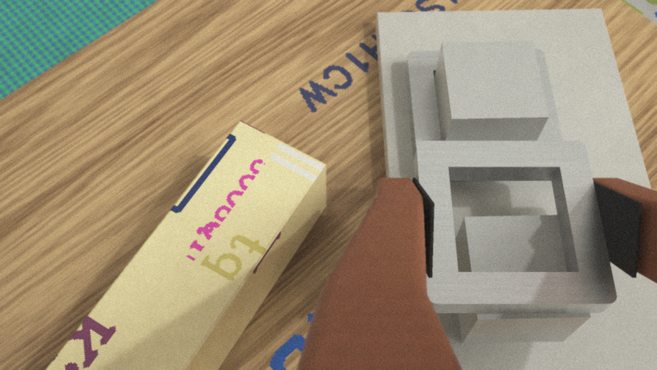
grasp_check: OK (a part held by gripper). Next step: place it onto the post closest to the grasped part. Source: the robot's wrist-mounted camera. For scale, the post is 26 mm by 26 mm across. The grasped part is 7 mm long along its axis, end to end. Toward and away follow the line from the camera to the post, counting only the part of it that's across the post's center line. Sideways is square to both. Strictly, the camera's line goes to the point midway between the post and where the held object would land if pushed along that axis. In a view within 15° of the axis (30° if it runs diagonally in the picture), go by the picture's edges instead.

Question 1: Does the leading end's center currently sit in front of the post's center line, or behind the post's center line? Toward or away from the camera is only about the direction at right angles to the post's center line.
behind

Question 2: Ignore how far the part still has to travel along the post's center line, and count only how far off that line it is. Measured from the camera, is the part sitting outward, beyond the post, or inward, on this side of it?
Outward

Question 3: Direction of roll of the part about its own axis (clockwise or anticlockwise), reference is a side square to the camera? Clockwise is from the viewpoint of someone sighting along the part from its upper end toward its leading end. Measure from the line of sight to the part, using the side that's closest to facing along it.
anticlockwise

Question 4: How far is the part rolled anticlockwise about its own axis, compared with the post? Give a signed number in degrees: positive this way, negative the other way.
-1

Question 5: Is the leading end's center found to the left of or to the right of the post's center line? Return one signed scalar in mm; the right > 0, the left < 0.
-8

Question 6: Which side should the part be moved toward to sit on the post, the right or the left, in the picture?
right
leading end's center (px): (504, 229)
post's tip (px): (525, 265)
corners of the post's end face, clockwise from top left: (464, 216), (569, 214), (590, 317), (477, 319)
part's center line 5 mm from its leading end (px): (508, 221)
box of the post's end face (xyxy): [464, 214, 590, 319]
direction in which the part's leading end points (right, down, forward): [0.00, 0.47, 0.88]
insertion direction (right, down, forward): [0.00, 0.47, 0.88]

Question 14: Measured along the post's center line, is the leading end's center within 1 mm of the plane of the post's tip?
yes
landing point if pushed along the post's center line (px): (504, 230)
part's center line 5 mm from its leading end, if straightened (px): (508, 221)
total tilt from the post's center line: 0°
